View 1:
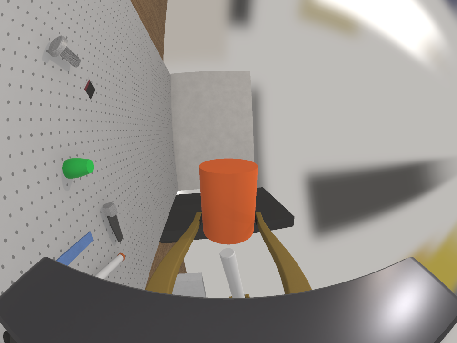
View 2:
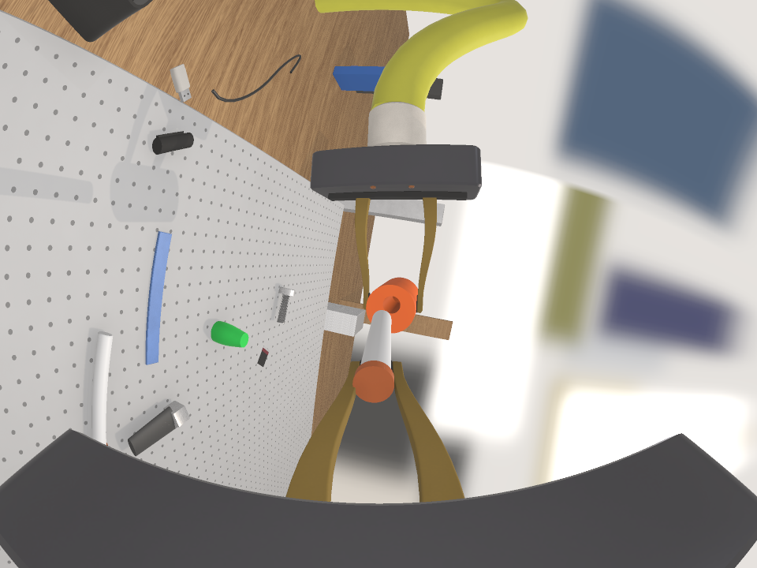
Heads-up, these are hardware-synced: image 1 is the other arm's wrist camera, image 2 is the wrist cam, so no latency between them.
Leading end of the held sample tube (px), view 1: (227,252)
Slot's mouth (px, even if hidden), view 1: (229,231)
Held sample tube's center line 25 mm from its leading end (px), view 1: (231,268)
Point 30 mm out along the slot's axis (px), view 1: (229,256)
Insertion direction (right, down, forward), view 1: [0.00, -0.96, -0.29]
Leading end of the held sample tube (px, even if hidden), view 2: (381,319)
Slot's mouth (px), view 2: (391,304)
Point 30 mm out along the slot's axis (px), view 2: (385,312)
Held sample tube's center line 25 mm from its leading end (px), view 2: (380,327)
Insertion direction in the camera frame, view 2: [0.21, -0.13, 0.97]
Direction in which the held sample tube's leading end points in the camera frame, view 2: [0.04, -0.14, 0.99]
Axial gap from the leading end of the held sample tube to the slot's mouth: 30.4 mm
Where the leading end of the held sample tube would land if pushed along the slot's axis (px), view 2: (388,310)
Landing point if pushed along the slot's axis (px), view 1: (226,227)
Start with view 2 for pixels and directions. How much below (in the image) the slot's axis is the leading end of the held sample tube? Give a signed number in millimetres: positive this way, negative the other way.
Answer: +5.6
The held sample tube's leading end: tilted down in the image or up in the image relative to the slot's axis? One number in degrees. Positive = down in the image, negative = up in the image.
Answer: 0
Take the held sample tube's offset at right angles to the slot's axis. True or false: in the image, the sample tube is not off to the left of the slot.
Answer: False
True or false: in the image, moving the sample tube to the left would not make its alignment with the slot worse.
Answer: False
